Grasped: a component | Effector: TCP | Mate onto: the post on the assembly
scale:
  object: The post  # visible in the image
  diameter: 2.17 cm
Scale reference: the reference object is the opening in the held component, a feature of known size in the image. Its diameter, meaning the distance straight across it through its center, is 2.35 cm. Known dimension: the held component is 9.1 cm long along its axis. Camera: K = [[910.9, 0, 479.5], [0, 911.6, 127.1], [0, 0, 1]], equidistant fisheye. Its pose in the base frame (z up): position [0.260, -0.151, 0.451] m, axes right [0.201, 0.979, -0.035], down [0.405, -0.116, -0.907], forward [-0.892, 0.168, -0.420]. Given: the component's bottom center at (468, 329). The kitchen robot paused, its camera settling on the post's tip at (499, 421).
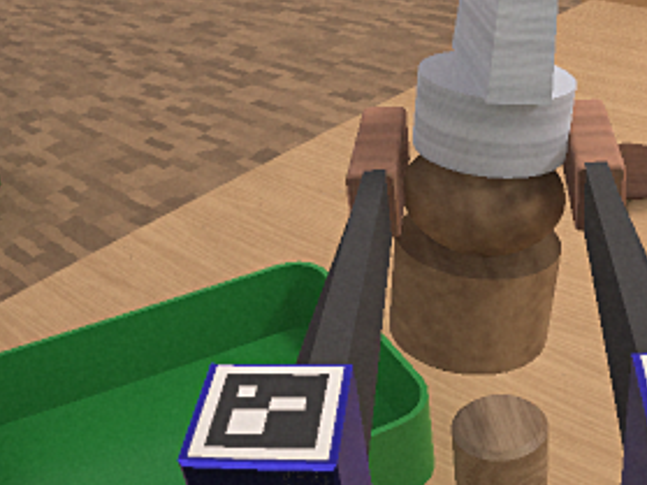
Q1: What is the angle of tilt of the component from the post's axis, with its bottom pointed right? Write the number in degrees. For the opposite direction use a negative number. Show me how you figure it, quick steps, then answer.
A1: Bottom at (468, 329)
50 mm back along its center line: (494, 103)
If it were straight, that would be at (456, 109)
The difference has a component of 37.7 px right
At about 5.42 px/mm, that's 37.7 / 5.42 = 7.0 mm
Its tail end leans asin(7.0 / 50) = 8° that way, so its bottom points left
Answer: -8

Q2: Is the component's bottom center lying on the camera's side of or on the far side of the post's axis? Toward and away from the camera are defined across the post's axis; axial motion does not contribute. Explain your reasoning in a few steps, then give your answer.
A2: Bottom at (468, 329), post at (499, 421)
Gap along the axis ≈ 24.4 mm
Pushed straight on, it lands at (472, 414)
Its miss has a component of 8.7 px away from the camera
Scale that way ≈ 3.01 px/mm
Offset = 8.7 / 3.01 = 2.9 mm
Answer: Far side

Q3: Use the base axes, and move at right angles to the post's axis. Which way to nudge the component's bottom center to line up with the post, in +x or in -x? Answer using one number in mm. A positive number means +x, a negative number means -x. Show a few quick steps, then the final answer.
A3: Move right ≈ 6.0 mm, along [0.18, 0.98, 0.00]
Move away from the camera ≈ -2.9 mm, along [-0.98, 0.18, 0.00]
x: 6.0 × 0.18 + -2.9 × -0.98 = 3.9 mm
Answer: 3.9

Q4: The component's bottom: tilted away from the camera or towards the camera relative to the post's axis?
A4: Towards

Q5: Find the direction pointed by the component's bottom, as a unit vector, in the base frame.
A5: [0.04, -0.15, -0.99]

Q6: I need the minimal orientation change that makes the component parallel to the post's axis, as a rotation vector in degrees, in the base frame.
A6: [9, 2, 0]

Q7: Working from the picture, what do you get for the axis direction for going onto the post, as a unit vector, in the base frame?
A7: [0.00, 0.00, -1.00]
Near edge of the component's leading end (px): (469, 375)
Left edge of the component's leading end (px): (389, 322)
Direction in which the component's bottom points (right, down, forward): [-0.10, 0.93, 0.35]
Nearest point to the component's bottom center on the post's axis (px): (497, 336)
